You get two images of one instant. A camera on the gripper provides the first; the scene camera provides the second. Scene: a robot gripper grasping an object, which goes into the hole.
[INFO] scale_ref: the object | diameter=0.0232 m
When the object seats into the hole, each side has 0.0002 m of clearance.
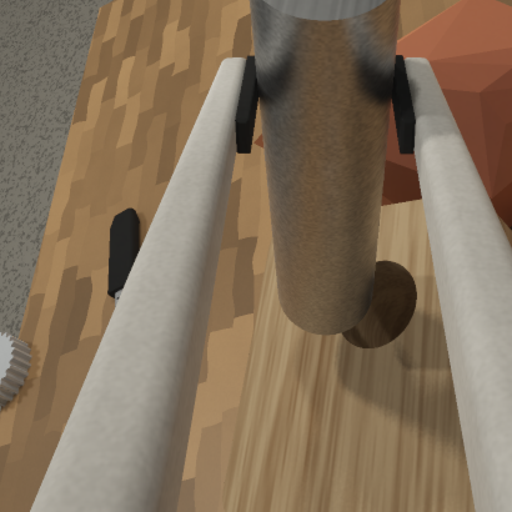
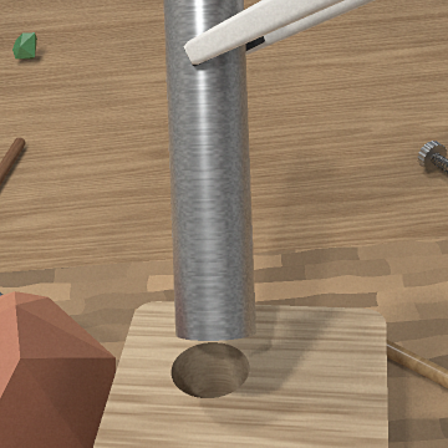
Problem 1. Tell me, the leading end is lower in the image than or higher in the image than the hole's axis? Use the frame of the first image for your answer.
lower
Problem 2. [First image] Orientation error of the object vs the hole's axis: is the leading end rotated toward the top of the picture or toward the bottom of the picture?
down
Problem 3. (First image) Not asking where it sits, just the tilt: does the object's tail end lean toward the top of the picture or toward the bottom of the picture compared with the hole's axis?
up
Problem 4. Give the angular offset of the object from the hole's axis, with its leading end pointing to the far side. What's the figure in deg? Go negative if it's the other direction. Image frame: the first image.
+25
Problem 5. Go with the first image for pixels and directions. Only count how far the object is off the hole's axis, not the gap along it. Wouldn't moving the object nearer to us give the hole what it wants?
Yes
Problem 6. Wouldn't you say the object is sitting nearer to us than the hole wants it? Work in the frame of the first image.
No
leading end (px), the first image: (325, 289)
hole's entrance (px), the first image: (375, 303)
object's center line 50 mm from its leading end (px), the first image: (325, 178)
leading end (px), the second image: (215, 333)
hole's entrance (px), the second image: (210, 369)
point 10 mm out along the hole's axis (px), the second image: (207, 344)
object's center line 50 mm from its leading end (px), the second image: (209, 159)
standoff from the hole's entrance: 18 mm
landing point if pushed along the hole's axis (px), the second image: (220, 378)
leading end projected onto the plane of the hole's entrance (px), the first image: (361, 317)
